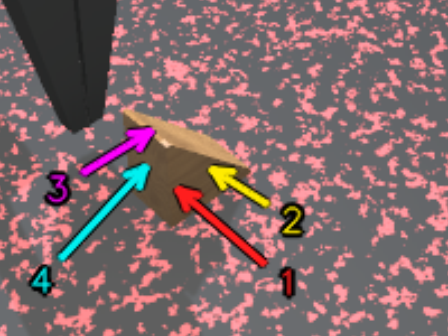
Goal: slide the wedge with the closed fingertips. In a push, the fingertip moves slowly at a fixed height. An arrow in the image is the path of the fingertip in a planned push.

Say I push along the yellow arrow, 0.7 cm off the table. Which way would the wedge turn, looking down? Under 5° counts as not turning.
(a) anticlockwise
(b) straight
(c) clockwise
a
